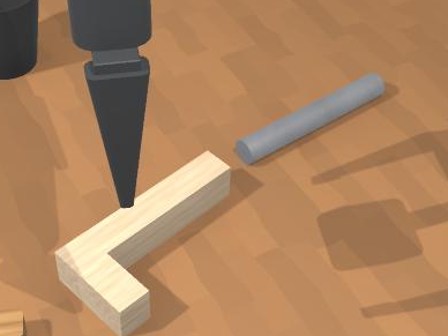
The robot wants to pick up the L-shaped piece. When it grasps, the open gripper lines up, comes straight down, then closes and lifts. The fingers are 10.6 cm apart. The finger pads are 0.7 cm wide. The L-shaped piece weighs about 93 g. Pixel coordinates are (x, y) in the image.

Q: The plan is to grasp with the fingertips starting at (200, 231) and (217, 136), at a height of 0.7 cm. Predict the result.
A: It slips out as the fingers close.
